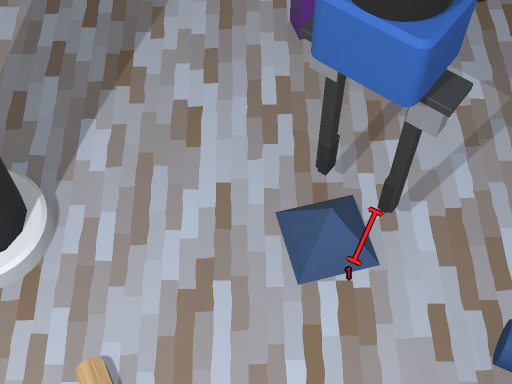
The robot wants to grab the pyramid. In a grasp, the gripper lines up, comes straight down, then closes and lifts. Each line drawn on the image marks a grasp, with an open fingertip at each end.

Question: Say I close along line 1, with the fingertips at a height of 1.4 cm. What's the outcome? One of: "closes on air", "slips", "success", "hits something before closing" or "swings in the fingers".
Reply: slips
